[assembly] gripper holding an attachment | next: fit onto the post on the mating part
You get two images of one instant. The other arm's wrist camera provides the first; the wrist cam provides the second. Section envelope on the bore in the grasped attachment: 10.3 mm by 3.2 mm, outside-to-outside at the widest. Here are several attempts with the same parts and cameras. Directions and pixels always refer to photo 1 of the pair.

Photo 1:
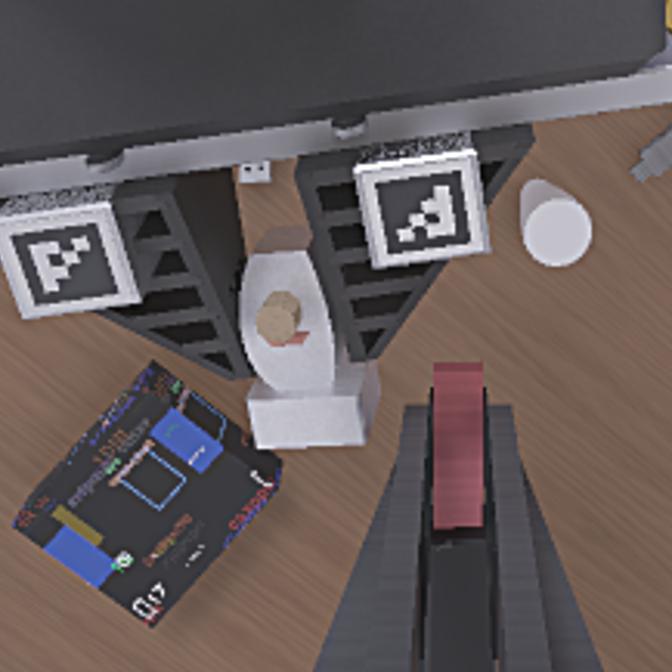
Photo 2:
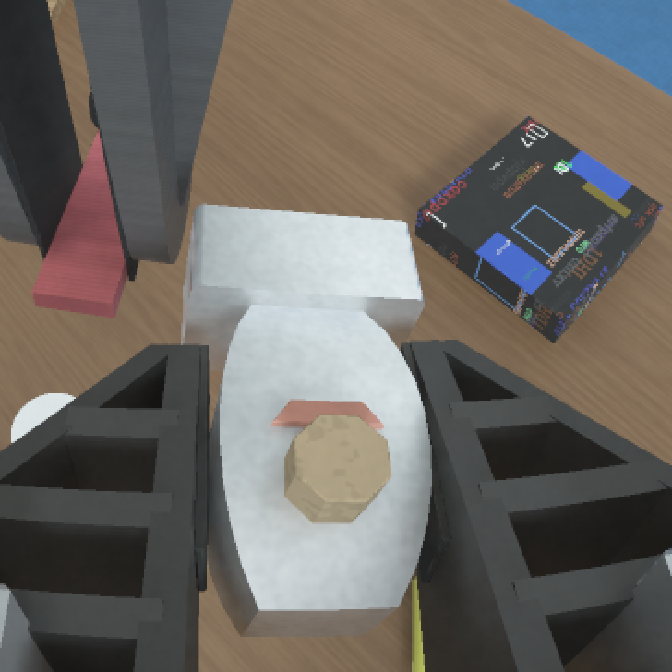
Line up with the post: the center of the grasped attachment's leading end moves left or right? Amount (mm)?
25.3 mm right
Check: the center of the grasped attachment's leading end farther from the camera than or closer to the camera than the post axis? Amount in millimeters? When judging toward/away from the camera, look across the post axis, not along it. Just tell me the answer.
13.6 mm closer
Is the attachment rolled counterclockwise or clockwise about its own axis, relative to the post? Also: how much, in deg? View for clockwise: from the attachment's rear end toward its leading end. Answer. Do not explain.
7° clockwise
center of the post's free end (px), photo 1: (458, 366)
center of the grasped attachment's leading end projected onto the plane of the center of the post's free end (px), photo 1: (321, 429)

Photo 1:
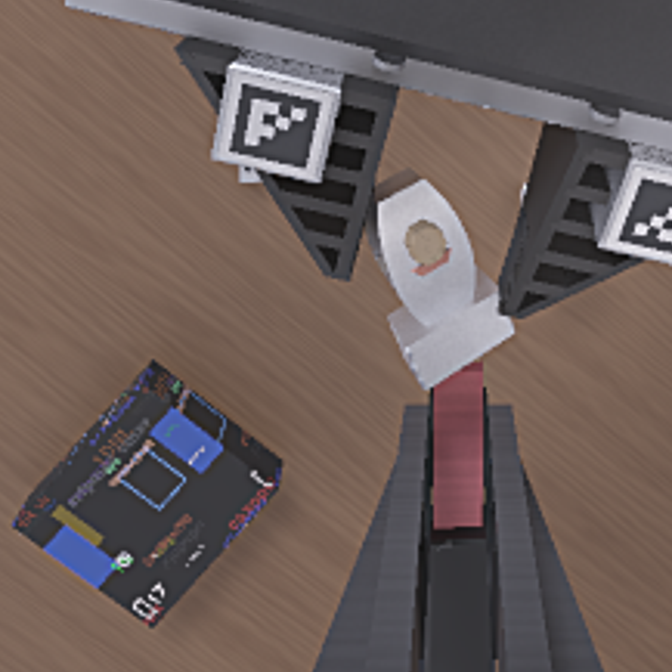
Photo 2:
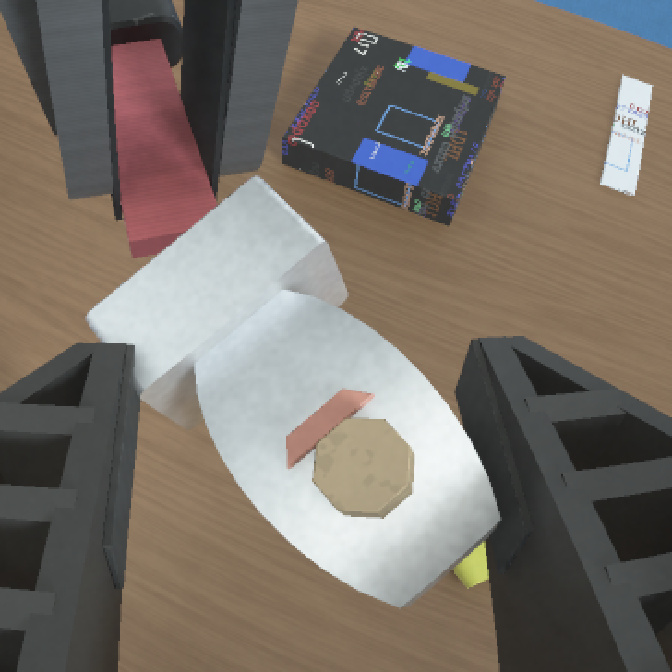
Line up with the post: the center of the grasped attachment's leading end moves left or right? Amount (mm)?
0.2 mm left
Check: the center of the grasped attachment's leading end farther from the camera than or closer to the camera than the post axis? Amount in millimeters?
4.2 mm closer
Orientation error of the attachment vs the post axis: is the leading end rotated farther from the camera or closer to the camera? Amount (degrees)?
1° closer
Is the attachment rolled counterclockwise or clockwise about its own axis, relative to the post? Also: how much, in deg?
22° counterclockwise
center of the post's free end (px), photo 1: (458, 366)
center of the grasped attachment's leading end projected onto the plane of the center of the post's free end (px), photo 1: (459, 382)

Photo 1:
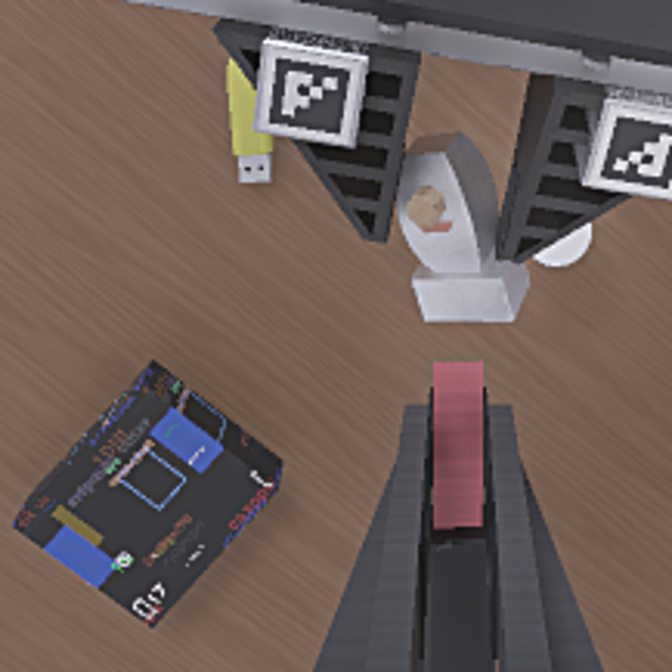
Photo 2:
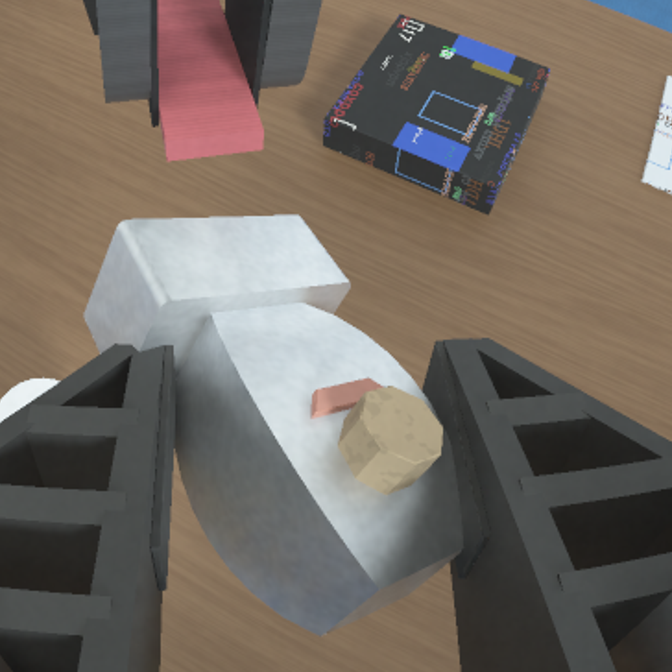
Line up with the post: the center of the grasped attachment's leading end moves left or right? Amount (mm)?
3.7 mm left
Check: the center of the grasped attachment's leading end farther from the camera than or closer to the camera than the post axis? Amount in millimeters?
4.9 mm farther
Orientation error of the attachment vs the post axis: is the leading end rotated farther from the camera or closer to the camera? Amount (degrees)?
0°
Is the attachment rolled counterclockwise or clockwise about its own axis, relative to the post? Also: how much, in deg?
24° clockwise
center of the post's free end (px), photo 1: (458, 366)
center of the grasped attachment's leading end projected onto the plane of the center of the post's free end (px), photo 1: (477, 349)

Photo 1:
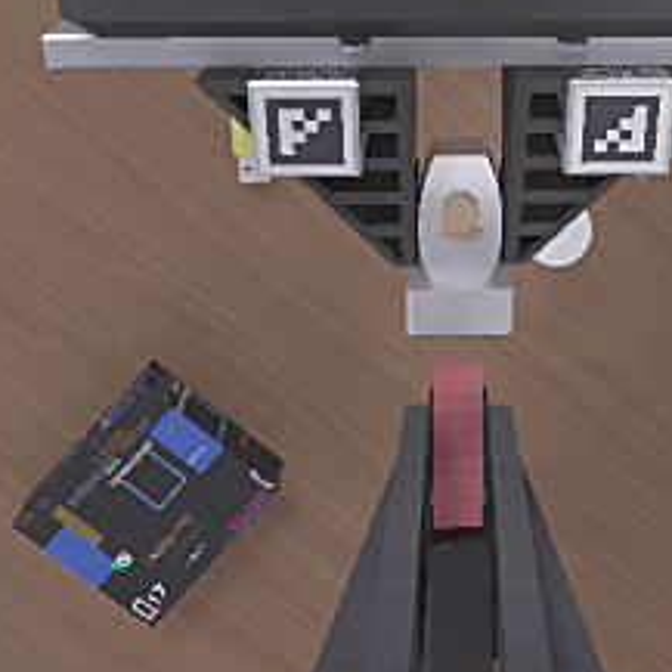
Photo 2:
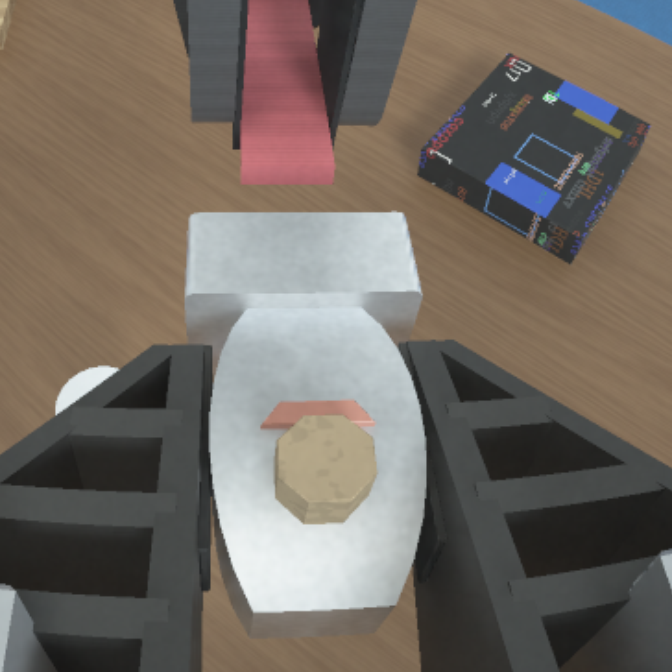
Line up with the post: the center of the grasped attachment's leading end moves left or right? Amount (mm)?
0.0 mm
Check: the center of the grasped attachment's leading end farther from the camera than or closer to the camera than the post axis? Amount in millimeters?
0.0 mm
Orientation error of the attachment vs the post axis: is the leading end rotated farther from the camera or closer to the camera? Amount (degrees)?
0°
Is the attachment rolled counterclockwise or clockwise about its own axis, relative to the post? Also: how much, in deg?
0°
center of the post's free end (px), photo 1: (458, 366)
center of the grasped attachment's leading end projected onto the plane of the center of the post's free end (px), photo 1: (458, 366)
